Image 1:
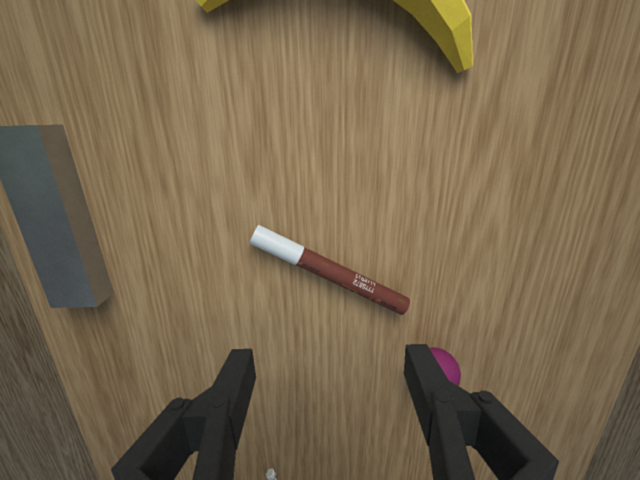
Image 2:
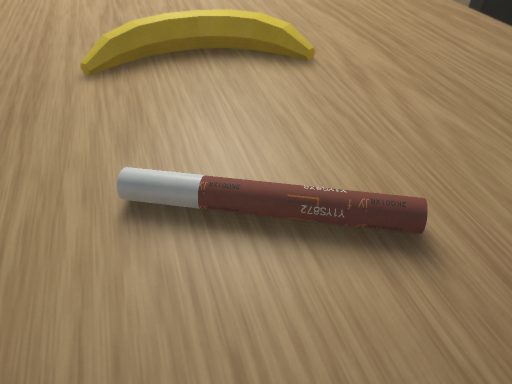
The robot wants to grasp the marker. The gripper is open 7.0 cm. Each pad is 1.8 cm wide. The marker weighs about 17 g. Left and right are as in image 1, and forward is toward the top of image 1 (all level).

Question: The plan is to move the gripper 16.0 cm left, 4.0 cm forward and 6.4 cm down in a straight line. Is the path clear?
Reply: Yes.
